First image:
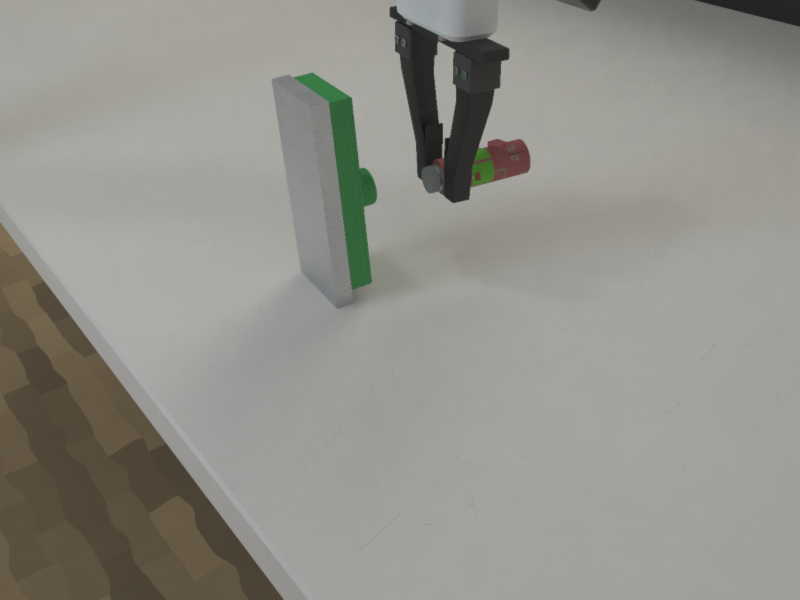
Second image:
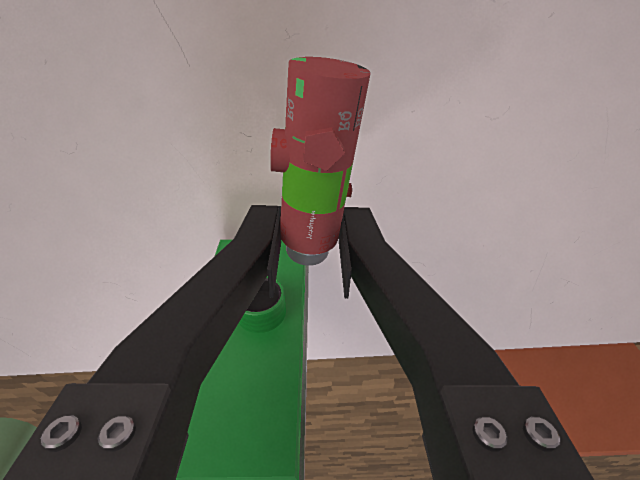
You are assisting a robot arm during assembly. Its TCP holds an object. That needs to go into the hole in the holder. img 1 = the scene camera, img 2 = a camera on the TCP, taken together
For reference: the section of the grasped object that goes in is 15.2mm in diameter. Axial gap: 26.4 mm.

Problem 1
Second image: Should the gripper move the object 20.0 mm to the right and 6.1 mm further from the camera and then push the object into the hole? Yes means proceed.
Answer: No. That move goes the wrong way. Swing the object's tail end 6 degrees to the left, pivoting on its tip. Move the object 20.0 mm to the left and 6.1 mm further from the camera. Then push it straight in.
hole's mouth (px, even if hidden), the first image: [368, 185]
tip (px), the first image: [426, 180]
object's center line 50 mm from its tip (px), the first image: [506, 160]
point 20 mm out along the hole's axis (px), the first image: [399, 176]
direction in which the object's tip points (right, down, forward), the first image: [-0.92, 0.27, -0.29]
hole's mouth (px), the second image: [258, 293]
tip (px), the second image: [307, 251]
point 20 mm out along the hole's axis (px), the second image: [252, 258]
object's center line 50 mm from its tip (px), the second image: [324, 110]
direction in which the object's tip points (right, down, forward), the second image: [-0.12, 0.77, 0.63]
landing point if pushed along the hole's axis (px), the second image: [308, 299]
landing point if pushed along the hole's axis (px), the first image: [385, 193]

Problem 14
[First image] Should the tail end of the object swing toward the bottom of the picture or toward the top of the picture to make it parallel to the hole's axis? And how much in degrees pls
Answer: up, 3 degrees

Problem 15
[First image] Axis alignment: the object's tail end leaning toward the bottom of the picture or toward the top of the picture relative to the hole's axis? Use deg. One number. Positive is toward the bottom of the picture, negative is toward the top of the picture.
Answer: 3

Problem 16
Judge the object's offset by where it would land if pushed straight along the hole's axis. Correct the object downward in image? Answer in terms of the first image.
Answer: No
